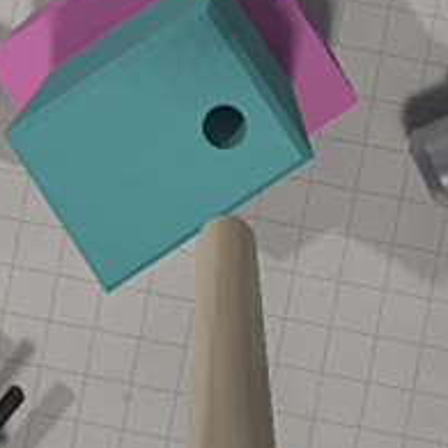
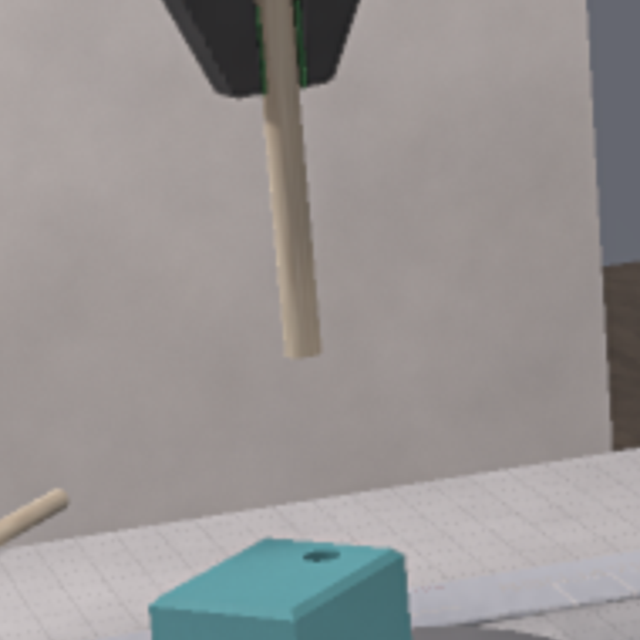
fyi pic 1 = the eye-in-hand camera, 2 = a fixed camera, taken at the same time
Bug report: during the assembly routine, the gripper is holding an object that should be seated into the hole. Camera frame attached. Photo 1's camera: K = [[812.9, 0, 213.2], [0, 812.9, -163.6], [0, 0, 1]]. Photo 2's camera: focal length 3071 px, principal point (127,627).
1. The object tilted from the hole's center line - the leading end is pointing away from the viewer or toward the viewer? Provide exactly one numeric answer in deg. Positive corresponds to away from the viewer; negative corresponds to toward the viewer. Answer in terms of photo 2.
0
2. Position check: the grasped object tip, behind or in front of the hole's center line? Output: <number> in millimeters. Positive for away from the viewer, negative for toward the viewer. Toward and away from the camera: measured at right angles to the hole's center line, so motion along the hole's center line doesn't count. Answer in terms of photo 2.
0
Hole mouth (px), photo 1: (224,127)
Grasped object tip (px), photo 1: (226,244)
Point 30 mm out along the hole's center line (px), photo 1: (226,221)
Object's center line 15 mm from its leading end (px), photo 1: (228,332)
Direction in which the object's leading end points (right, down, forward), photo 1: [0.01, 0.01, 1.00]
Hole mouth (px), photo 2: (321,555)
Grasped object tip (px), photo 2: (303,353)
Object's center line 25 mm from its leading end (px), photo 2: (290,204)
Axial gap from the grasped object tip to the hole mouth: 35 mm
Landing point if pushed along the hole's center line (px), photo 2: (321,556)
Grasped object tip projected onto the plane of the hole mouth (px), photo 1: (224,127)
